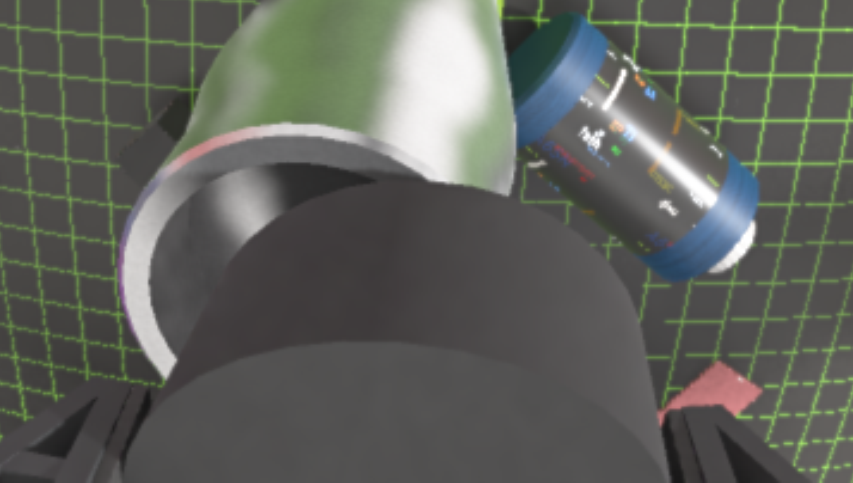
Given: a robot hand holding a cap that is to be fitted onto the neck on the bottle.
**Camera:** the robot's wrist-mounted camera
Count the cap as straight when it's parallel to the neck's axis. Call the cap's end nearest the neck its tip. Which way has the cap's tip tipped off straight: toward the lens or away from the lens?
Toward the lens, by 1.9°.

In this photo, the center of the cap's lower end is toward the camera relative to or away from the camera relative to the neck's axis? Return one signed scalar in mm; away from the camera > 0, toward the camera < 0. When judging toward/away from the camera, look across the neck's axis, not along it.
4.8

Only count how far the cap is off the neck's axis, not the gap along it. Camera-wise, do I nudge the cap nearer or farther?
nearer

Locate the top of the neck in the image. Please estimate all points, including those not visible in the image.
(306, 308)

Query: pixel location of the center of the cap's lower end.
(420, 370)

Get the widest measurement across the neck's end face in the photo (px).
380 px

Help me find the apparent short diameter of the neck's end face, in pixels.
308 px

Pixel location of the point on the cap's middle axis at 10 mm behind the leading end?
(412, 422)

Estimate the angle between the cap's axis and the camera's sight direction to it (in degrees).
38.7 degrees

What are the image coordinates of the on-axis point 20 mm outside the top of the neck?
(277, 408)

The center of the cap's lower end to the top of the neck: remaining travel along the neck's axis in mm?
2.5 mm

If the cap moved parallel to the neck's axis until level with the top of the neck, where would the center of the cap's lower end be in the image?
(421, 359)
